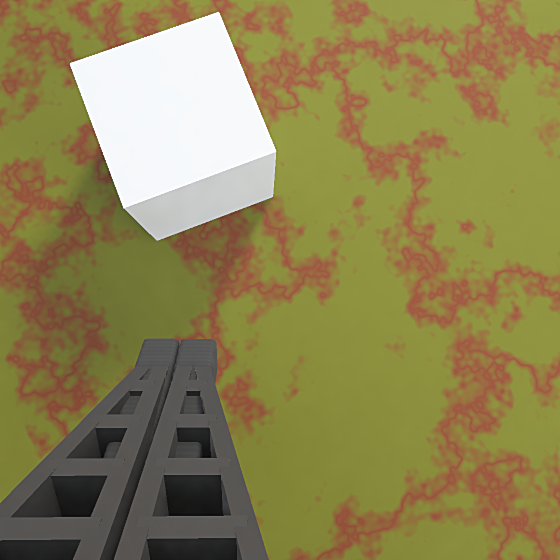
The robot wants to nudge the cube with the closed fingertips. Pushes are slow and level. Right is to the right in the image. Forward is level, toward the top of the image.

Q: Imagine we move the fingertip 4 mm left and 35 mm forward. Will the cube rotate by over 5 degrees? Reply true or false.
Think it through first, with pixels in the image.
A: The push goes from (181, 353) to (167, 178).
In the image, it goes mostly up.
The center of mass is at (184, 138).
The push's line passes left of the center of mass.
Pushing up, left of the center of mass, turns it clockwise.
Answer: true

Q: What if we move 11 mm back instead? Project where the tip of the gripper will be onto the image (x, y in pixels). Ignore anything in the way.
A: (179, 413)
